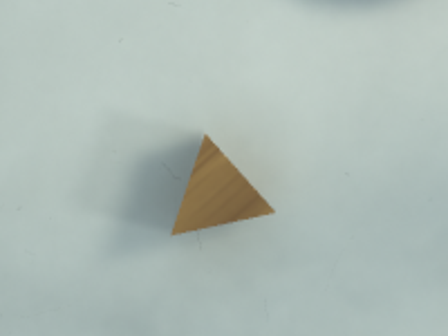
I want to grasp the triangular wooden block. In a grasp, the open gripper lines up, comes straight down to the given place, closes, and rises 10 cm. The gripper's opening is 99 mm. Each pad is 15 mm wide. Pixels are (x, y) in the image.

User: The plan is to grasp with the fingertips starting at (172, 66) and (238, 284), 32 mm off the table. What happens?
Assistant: A finger catches its edge, and pushes it aside.
